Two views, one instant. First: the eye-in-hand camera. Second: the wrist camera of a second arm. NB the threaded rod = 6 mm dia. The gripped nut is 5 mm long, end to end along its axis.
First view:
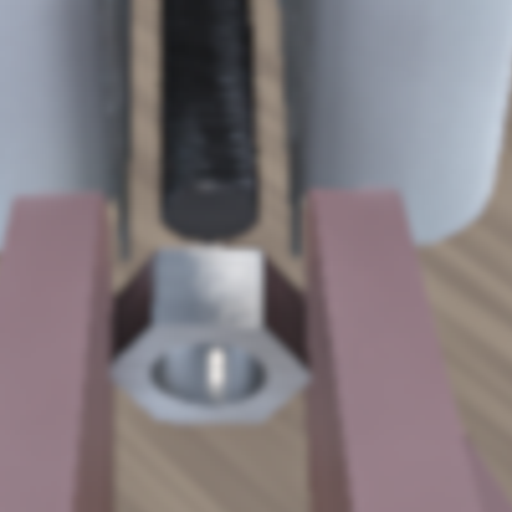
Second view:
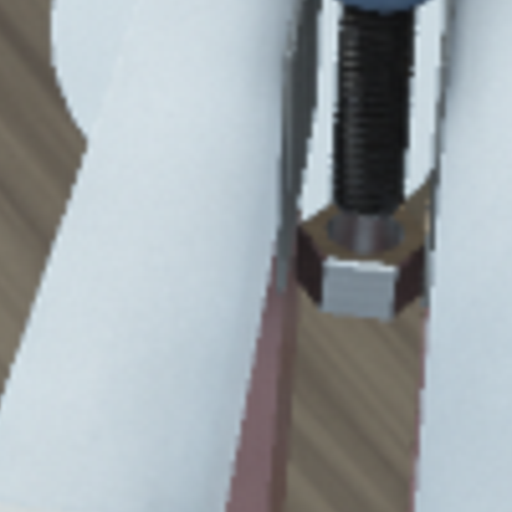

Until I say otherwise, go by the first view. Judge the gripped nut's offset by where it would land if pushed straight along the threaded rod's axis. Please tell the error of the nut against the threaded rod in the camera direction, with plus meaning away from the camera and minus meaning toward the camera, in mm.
+1 mm
